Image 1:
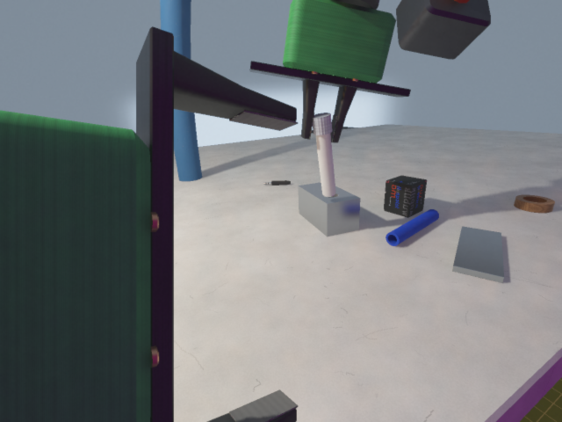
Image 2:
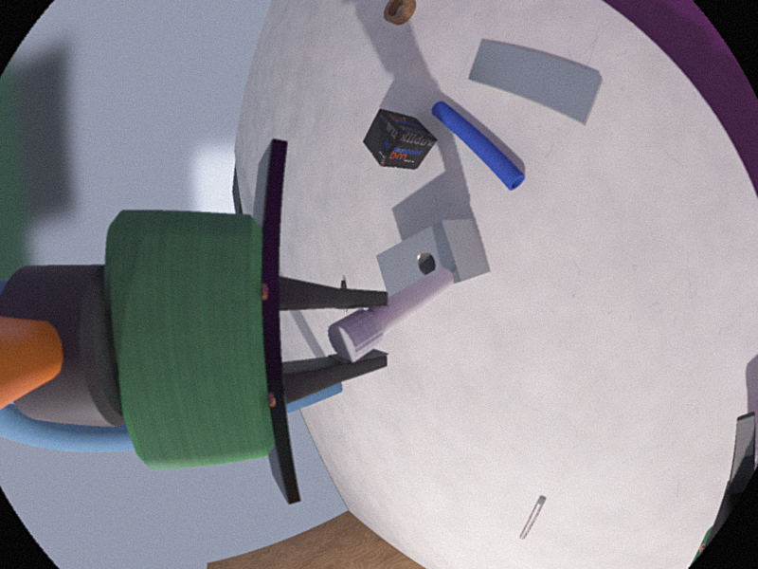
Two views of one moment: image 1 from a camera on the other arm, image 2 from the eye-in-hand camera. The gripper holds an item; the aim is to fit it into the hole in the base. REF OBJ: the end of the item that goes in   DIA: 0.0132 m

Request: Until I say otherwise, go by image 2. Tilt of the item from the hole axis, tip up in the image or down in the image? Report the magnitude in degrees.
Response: Up, 9°
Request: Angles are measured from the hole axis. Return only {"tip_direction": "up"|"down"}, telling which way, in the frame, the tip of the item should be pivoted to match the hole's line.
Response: {"tip_direction": "down"}
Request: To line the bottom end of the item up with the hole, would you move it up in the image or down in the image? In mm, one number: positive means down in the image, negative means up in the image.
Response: -11.0
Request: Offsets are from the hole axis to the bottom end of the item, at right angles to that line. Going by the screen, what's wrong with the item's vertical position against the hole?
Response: It's low
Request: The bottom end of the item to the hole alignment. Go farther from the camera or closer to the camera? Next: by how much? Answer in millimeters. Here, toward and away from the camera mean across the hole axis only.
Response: Farther, 18.7 mm
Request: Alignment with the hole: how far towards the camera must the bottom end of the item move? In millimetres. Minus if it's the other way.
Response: -18.7
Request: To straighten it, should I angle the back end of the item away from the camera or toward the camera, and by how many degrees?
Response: Away from the camera, 7 degrees
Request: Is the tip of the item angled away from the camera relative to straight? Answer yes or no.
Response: yes
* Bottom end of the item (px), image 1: x=329, y=194
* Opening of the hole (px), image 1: x=331, y=194
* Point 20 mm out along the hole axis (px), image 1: x=331, y=176
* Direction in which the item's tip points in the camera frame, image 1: [0.18, 0.85, 0.49]
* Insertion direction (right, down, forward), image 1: [0.05, 0.93, 0.36]
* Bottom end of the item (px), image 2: x=444, y=278
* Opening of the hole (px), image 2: x=426, y=263
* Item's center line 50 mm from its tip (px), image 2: x=386, y=315
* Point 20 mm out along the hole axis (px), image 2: x=403, y=268
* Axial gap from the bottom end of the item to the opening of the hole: 7.9 mm
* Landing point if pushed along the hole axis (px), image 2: x=452, y=275
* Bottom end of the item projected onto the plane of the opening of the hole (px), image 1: x=329, y=201
